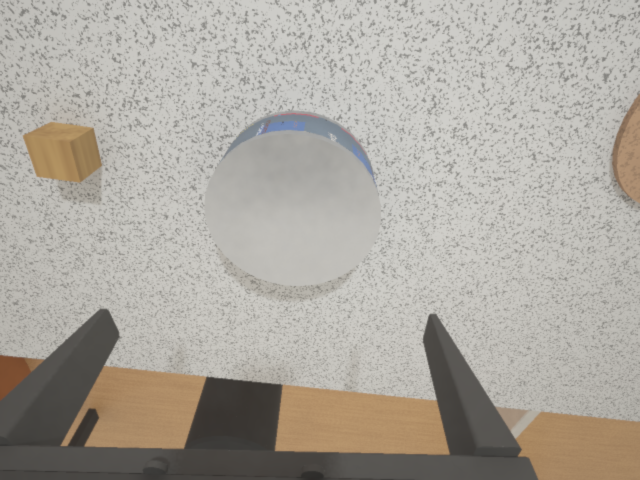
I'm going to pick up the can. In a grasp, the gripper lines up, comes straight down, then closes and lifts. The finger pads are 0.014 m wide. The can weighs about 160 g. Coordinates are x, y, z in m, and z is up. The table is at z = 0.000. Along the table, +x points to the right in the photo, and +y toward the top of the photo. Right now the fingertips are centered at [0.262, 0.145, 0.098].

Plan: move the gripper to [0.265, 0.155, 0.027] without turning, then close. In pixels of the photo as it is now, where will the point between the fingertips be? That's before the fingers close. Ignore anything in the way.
[291, 198]

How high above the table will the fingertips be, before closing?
0.027 m

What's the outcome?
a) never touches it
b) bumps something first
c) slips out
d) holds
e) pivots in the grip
d
